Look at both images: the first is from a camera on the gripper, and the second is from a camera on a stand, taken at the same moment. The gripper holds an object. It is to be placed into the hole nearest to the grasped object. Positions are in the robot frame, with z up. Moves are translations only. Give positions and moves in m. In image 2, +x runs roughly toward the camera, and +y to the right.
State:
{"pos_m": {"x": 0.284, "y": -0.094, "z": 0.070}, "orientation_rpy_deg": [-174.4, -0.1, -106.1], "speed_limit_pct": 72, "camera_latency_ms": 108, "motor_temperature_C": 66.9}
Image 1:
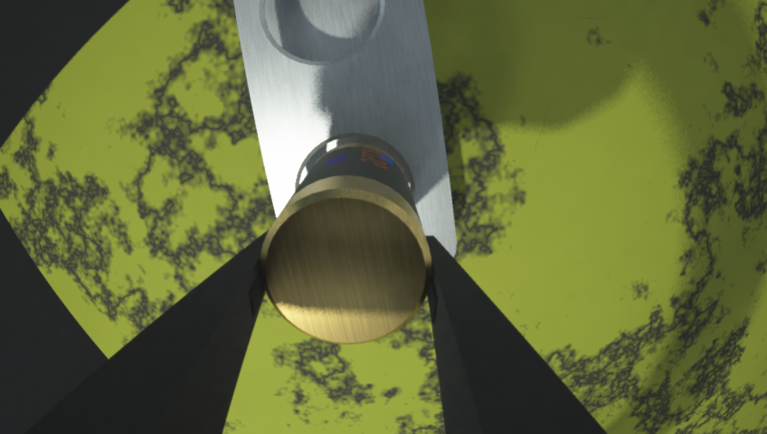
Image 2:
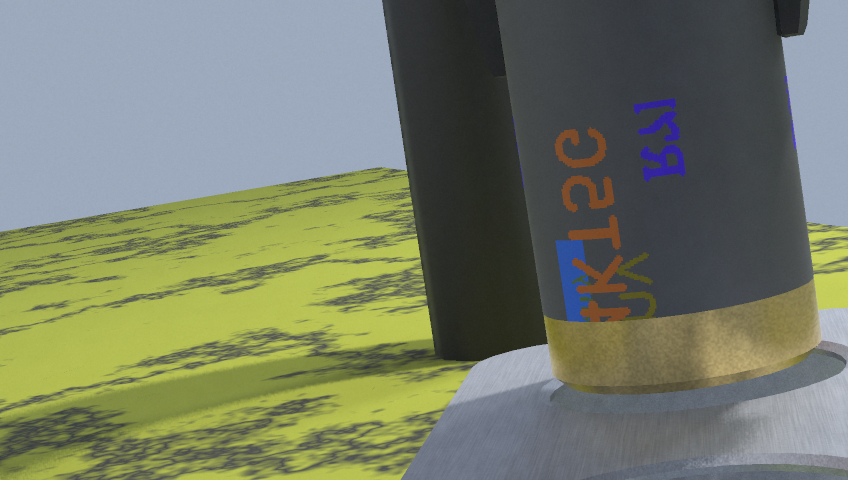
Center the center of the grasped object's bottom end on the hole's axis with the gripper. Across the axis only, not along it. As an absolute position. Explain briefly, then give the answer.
Now at {"x": 0.284, "y": -0.094, "z": 0.070}
Move by {"x": 0.000, "y": 0.001, "z": 0.000}
x: 0.284 + 0.000 = 0.284
y: -0.094 + 0.001 = -0.093
z: 0.070 + 0.000 = 0.070
Answer: {"x": 0.284, "y": -0.093, "z": 0.070}

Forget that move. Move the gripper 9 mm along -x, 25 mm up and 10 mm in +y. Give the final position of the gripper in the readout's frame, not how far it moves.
{"x": 0.275, "y": -0.084, "z": 0.095}

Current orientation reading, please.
[-174.4, -0.1, -106.1]
